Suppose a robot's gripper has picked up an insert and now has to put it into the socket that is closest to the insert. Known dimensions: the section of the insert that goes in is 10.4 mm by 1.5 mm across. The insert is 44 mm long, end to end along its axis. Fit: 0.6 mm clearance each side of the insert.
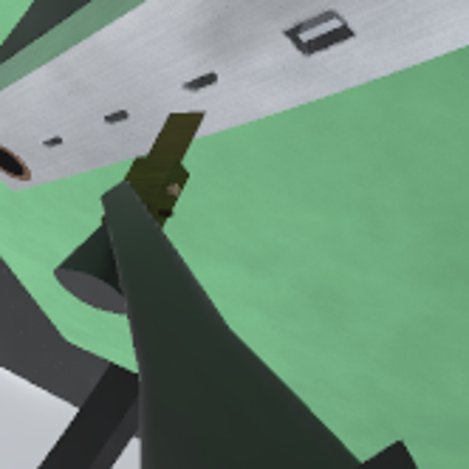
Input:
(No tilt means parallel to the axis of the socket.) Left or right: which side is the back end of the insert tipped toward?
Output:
Right
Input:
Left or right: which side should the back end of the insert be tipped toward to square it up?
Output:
Left
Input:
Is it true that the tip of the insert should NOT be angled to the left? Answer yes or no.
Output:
yes
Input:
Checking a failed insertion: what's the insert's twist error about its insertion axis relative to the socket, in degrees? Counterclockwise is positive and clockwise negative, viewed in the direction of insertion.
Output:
-17°
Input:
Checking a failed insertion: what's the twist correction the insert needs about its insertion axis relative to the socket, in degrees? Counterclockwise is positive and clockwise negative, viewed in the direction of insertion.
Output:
17°
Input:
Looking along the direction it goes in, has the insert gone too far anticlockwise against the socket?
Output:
No
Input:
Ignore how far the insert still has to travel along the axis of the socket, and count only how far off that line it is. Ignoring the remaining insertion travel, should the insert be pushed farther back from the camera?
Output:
Yes.
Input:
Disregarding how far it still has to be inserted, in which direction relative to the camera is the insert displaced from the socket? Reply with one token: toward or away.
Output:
toward
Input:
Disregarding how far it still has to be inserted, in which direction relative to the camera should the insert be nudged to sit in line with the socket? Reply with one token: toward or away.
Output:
away
